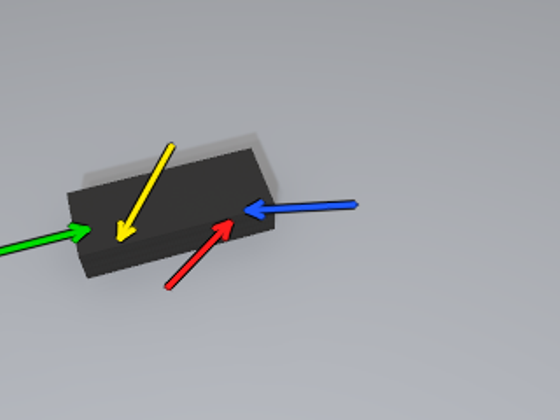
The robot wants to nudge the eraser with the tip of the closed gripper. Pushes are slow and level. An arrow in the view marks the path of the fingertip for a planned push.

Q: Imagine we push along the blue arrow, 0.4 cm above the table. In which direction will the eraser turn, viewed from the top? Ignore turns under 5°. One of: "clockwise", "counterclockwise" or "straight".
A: straight
